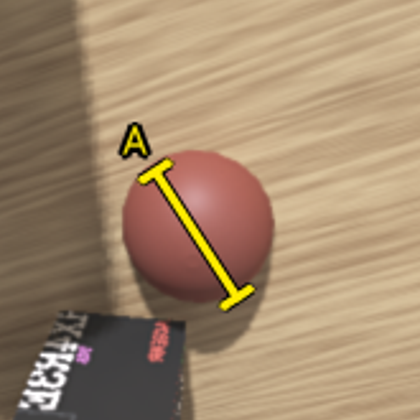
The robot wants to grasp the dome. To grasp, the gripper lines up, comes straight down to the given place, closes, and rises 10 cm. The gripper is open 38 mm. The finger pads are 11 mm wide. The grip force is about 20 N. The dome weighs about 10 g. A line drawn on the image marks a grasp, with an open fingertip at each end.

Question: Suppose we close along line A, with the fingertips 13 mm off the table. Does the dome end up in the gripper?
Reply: No.
